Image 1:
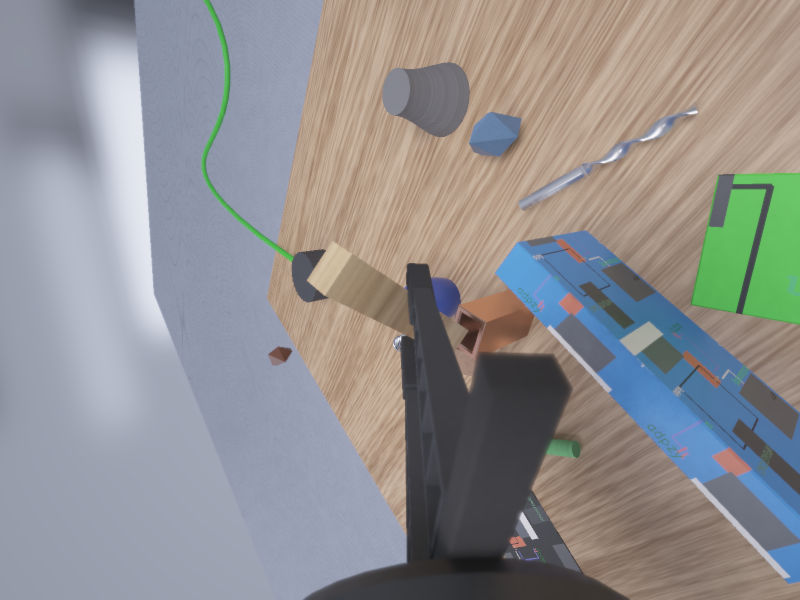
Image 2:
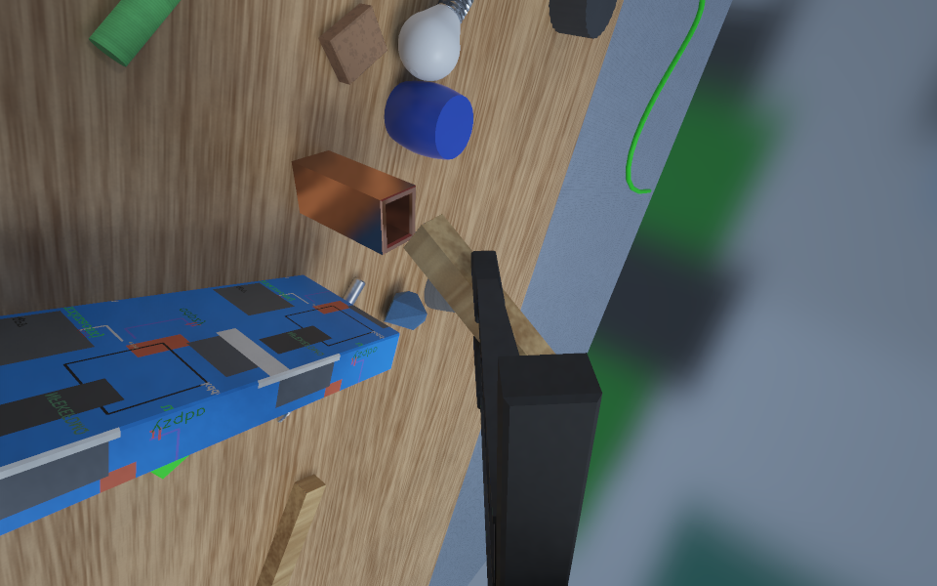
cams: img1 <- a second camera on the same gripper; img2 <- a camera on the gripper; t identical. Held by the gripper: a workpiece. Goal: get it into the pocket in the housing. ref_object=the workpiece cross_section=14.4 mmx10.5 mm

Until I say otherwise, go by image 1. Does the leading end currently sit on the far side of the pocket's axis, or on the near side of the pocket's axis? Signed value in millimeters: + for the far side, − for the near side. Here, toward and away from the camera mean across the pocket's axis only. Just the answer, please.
0
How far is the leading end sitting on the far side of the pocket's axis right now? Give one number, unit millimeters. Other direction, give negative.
0
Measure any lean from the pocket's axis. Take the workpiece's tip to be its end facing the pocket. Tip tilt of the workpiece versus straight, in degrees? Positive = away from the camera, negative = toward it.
+25.5°
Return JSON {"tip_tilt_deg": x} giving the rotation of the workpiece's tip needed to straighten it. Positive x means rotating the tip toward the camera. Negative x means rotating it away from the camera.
{"tip_tilt_deg": 25.5}
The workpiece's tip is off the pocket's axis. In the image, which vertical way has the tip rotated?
Down
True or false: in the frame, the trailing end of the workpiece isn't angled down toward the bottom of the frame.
True
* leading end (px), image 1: x=451, y=338
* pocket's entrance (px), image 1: x=466, y=332
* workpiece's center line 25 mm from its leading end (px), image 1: x=424, y=322
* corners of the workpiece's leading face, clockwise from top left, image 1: x=451, y=319, x=468, y=330, x=450, y=357, x=434, y=345
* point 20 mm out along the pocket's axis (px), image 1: x=436, y=343
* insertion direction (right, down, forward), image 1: [0.75, -0.19, 0.63]
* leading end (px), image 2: x=422, y=230
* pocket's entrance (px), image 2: x=399, y=220
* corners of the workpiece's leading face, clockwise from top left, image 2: x=421, y=224, x=442, y=213, x=423, y=236, x=403, y=247
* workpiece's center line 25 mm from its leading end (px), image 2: x=468, y=288
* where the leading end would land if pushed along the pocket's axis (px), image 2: x=399, y=220
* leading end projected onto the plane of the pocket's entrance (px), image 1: x=466, y=332
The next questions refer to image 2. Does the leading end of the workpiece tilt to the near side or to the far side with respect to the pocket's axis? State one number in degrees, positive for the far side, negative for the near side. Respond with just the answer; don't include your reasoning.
-21.8
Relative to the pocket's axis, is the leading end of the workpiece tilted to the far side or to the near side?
near side
